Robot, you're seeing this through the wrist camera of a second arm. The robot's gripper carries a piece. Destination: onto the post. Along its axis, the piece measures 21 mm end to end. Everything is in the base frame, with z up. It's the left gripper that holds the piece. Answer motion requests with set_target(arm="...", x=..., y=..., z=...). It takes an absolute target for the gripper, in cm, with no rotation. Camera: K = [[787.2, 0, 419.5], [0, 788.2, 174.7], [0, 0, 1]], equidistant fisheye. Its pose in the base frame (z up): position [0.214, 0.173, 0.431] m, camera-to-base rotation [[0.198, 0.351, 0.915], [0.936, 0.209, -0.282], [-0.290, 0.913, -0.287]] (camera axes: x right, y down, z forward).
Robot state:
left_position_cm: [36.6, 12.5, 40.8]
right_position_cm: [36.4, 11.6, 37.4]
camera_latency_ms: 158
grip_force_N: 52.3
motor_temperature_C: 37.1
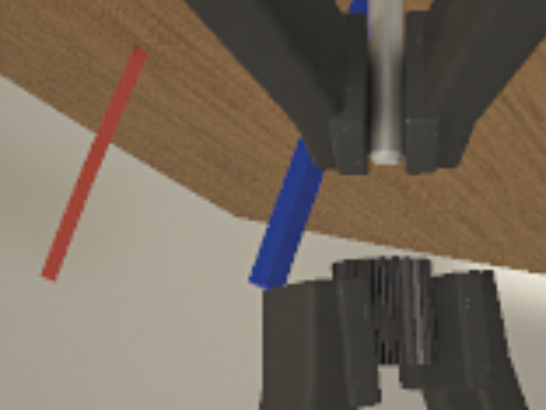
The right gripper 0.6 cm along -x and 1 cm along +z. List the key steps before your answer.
Now at [36.4, 11.6, 37.4]
Move by [-0.6, 0.0, 1.0]
x: 36.4 - 0.6 = 35.8
y: 11.6 + 0.0 = 11.6
z: 37.4 + 1.0 = 38.4
So: set_target(arm="right", x=35.8, y=11.6, z=38.4)
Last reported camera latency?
158 ms
